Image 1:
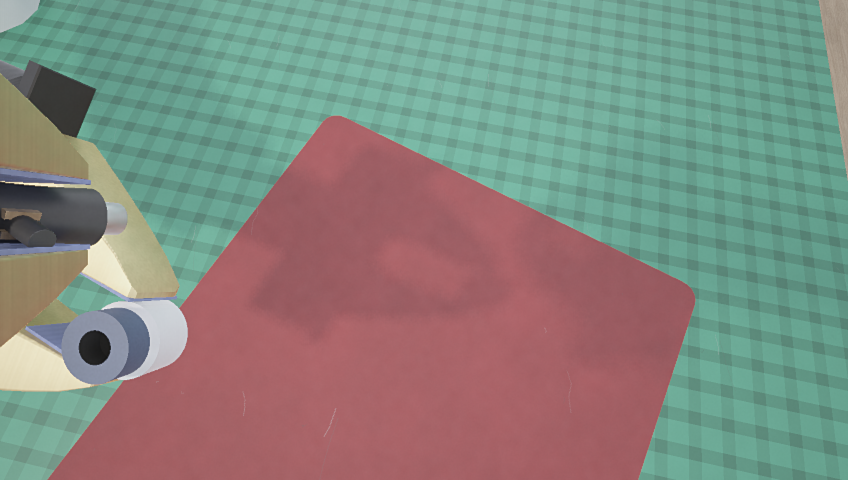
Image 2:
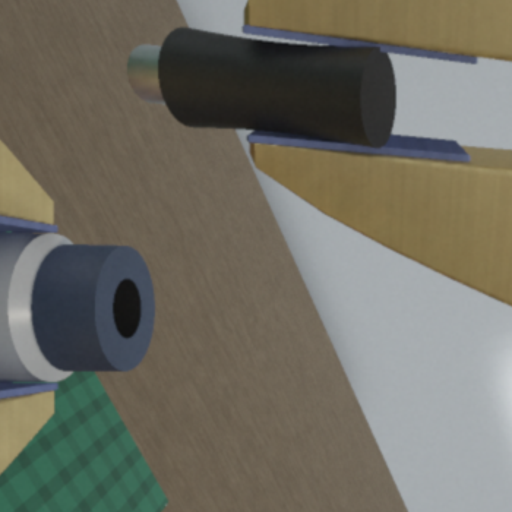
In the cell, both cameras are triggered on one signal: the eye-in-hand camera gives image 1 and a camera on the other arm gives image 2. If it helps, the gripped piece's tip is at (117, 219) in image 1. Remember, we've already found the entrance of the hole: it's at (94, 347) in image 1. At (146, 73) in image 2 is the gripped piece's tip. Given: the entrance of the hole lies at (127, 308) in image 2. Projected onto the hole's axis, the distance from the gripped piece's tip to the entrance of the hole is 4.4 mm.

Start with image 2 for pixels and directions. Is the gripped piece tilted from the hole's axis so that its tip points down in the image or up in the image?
Up

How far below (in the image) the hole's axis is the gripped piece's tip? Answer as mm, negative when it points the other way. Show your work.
Tip at (146, 73), hole at (127, 308)
Gap along the axis ≈ 4.4 mm
Pushed straight in, it lands at (113, 71)
Its miss has a component of 237.5 px up in the image
Scale that way ≈ 6.85 px/mm
Offset = 237.5 / 6.85 = 34.7 mm
Answer: -34.7

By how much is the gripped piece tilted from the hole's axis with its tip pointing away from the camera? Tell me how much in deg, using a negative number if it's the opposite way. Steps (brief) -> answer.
If it were straight, the gripped piece would be seen about 69° from end-on
It's seen about 53° from end-on
Its back end leans 69 - 53 = 16° closer to the camera, so its tip points farther from the camera
Answer: +16

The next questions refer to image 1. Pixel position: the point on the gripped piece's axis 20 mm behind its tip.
(21, 213)

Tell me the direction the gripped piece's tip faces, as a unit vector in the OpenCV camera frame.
[0.37, 0.01, 0.93]

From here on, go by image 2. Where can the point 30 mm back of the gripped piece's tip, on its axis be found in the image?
(344, 95)

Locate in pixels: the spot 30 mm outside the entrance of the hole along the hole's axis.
(333, 310)

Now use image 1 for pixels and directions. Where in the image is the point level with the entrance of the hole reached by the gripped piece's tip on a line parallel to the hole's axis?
(130, 220)
